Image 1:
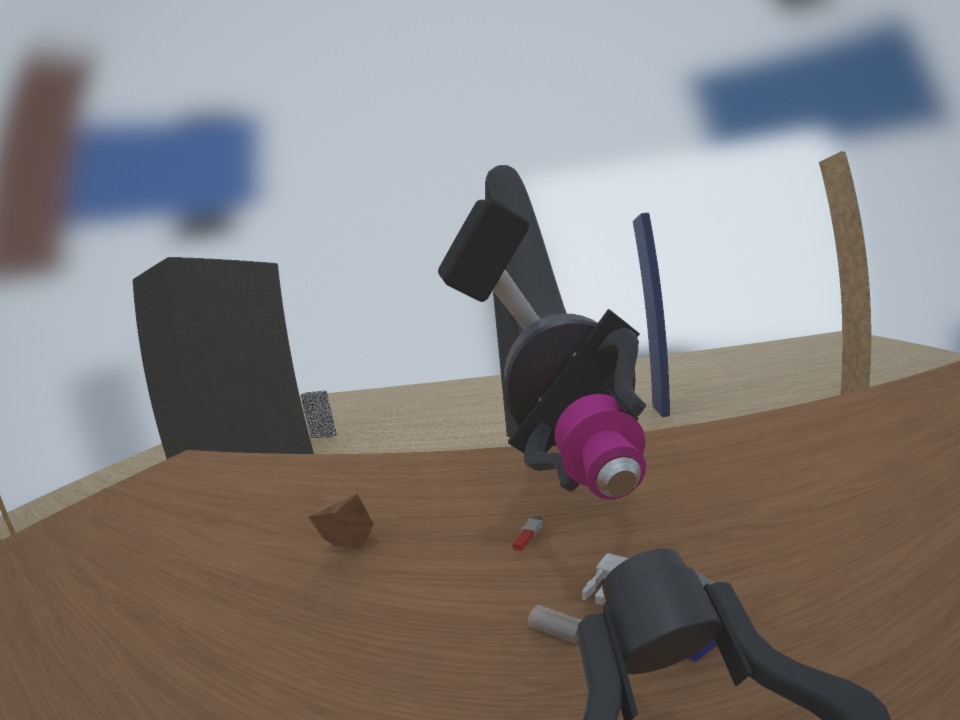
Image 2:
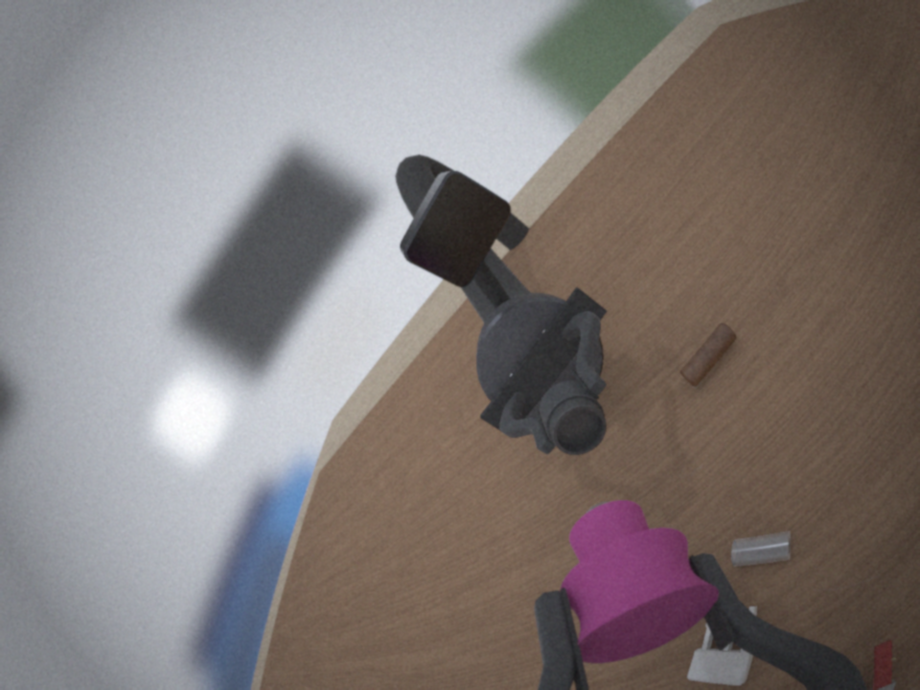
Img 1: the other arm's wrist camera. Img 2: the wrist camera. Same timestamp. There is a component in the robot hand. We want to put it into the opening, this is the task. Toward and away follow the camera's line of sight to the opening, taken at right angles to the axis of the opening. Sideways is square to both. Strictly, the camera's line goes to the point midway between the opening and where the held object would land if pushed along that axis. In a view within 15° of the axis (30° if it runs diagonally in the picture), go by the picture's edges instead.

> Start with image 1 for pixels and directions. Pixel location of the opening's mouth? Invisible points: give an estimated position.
(642, 575)
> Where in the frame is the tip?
(622, 483)
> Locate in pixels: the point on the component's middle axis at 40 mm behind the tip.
(594, 432)
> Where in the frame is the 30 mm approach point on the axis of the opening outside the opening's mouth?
(611, 502)
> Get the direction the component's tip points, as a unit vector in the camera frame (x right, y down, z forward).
[-0.03, 0.27, -0.96]
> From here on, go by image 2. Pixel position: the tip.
(600, 514)
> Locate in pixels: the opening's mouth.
(580, 431)
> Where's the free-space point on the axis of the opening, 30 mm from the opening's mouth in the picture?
(602, 474)
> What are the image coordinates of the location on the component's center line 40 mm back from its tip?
(647, 625)
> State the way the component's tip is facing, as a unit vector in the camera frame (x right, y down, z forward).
[0.00, -0.32, 0.95]
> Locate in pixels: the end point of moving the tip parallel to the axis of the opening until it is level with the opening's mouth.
(572, 448)
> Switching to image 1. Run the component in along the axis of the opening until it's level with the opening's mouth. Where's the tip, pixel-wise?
(665, 574)
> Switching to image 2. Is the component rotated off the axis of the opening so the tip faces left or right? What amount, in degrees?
left, 1°
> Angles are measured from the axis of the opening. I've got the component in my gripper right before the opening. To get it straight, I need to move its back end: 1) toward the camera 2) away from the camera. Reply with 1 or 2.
1
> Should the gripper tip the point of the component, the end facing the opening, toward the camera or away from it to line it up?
Away from it
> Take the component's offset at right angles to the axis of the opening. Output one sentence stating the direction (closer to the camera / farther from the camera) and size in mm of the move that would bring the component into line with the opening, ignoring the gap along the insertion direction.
Move it 5.6 mm closer to the camera.
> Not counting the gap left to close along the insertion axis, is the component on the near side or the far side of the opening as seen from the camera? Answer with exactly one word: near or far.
far
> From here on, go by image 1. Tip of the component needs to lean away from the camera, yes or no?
Yes
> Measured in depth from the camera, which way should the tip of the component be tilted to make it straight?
Away from the camera
